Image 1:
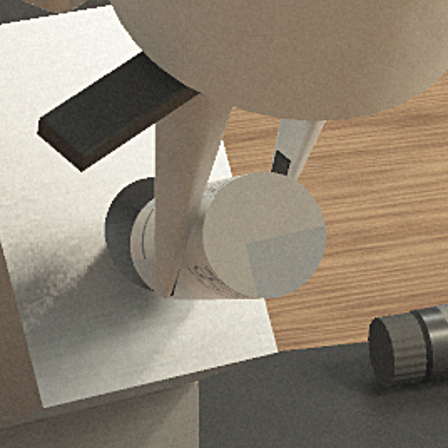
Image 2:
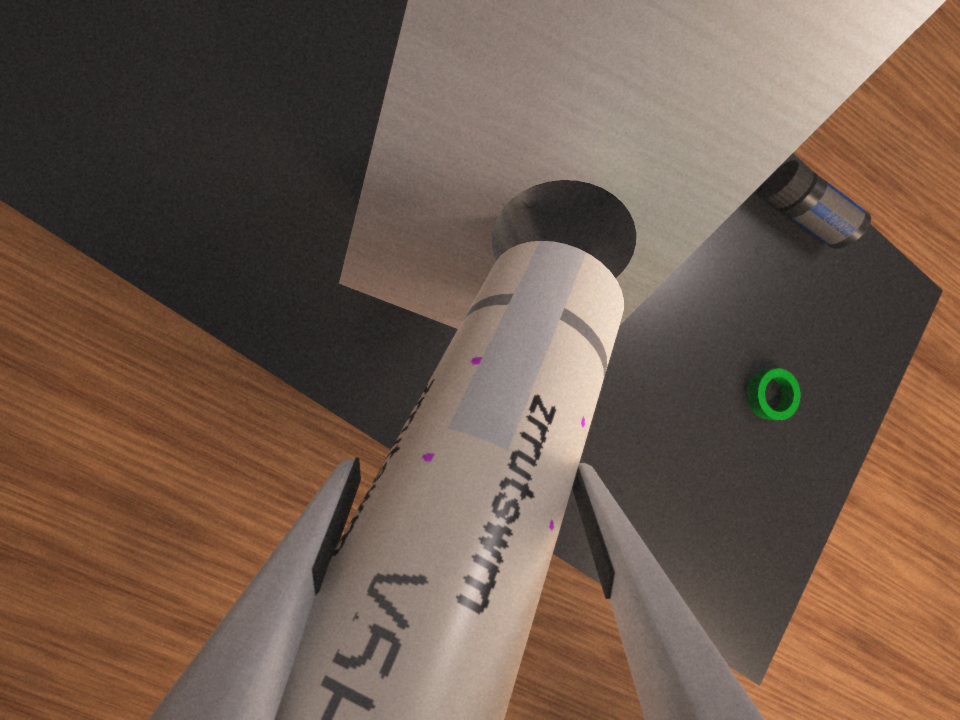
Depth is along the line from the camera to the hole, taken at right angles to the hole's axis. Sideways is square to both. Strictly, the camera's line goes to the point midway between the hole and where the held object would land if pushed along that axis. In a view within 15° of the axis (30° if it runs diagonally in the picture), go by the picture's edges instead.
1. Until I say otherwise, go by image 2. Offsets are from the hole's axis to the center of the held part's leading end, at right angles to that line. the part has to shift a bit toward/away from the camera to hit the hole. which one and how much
toward, 5.2 mm
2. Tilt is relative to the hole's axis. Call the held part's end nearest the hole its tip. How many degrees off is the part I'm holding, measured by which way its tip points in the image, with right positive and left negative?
14°
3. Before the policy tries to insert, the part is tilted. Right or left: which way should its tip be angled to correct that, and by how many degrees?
Left, 14 degrees
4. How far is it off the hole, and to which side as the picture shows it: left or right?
1.0 mm to the left
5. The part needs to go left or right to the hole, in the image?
Right
